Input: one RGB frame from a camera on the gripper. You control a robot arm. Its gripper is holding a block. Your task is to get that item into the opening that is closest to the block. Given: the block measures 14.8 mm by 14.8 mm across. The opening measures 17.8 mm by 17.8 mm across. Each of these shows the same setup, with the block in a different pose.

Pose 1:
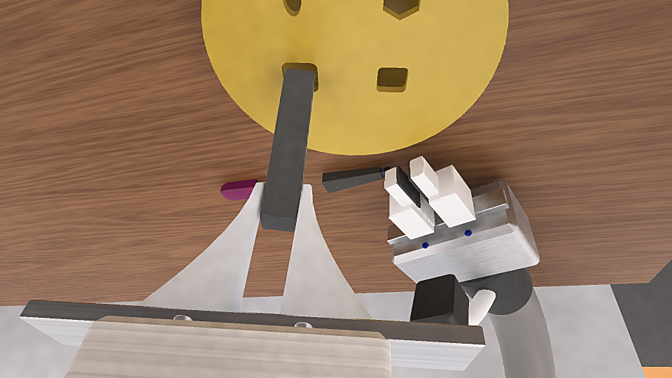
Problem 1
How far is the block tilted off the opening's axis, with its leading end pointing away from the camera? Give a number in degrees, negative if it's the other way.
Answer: -7.7

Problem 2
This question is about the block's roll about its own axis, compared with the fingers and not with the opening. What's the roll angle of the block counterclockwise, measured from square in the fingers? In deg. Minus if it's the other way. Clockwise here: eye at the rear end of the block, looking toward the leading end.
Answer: -7.8

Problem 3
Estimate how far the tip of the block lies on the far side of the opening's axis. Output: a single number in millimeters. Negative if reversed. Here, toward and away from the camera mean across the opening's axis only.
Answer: -0.7

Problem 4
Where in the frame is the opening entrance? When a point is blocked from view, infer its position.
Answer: (300, 77)

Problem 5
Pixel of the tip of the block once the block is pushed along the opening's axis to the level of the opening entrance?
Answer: (300, 76)

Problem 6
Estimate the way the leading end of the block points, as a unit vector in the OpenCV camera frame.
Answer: [0.06, -0.88, 0.48]

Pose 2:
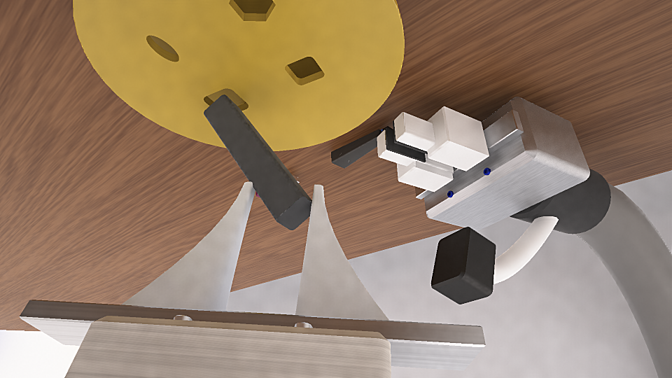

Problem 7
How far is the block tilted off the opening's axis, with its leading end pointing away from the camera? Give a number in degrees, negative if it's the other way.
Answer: 22.2

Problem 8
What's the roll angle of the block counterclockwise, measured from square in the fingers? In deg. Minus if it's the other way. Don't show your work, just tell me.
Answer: 25.7

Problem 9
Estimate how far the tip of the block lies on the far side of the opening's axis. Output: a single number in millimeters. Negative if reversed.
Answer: 2.0

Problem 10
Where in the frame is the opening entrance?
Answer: (226, 103)

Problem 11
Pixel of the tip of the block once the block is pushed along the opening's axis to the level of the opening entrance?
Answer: (222, 104)

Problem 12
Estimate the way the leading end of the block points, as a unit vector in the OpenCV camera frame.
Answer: [-0.55, -0.64, 0.54]

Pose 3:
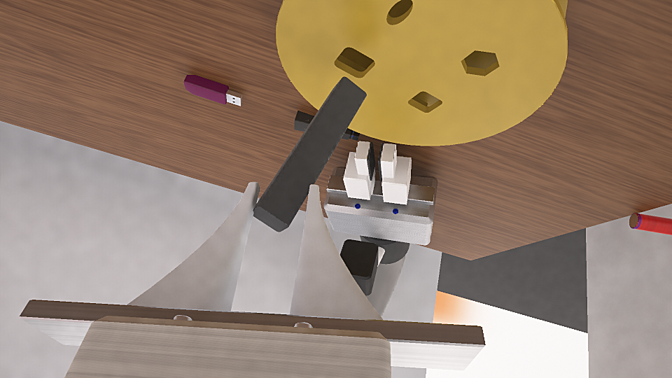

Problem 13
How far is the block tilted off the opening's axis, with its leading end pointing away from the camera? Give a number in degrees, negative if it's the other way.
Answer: 5.4

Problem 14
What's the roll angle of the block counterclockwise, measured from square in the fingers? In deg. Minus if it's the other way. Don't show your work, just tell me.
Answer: -29.5

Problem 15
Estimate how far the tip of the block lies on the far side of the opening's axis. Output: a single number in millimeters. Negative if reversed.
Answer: -0.7

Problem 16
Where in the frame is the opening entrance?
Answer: (354, 63)

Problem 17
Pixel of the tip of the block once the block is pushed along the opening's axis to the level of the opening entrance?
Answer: (357, 63)

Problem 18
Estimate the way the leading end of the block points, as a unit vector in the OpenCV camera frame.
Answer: [0.43, -0.78, 0.46]

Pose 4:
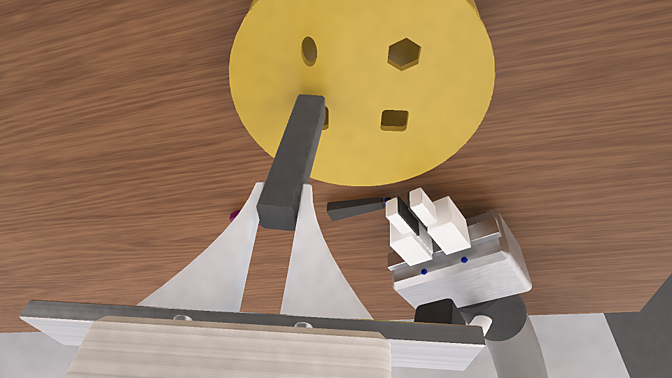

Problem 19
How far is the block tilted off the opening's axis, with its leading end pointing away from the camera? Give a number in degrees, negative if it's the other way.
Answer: 2.4

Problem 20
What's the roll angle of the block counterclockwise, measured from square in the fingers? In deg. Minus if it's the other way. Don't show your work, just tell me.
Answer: -0.1

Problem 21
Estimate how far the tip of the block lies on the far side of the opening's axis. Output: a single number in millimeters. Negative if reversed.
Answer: -11.9

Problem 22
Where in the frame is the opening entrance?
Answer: (313, 117)

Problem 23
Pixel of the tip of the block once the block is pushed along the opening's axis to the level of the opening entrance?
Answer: (312, 100)

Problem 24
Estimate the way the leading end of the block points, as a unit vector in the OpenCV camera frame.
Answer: [0.13, -0.71, 0.69]

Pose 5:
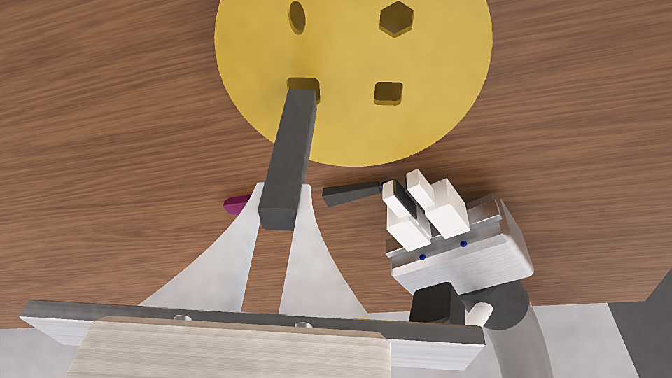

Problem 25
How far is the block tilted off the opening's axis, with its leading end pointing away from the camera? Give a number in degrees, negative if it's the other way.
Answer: 0.0

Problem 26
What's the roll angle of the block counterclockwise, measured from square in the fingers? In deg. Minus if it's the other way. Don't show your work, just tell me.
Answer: 0.0

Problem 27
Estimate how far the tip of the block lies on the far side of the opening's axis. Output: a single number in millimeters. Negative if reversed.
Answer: -1.0

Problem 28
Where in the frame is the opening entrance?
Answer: (303, 91)

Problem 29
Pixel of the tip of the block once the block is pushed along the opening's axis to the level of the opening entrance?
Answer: (304, 90)

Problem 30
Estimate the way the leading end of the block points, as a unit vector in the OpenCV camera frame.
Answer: [0.06, -0.75, 0.65]

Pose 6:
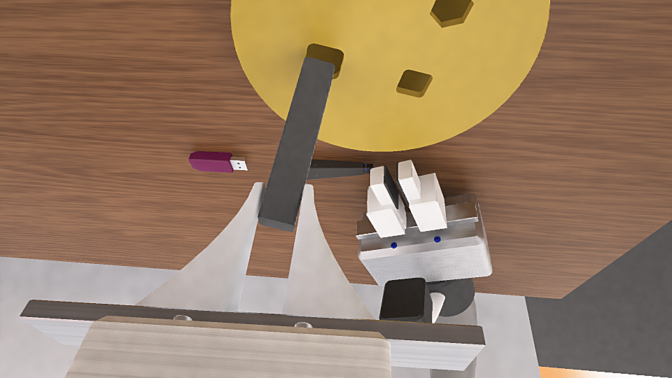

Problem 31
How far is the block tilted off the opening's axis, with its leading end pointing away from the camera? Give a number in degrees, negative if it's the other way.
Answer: -15.7

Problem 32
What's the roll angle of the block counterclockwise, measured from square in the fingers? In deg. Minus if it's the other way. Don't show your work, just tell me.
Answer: -9.9

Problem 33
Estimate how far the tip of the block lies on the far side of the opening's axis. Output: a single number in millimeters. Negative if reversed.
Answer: 1.1

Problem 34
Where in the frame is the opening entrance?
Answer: (323, 62)

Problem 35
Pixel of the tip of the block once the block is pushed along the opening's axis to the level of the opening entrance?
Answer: (319, 63)

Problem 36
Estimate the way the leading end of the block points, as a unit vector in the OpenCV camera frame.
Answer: [0.21, -0.92, 0.33]
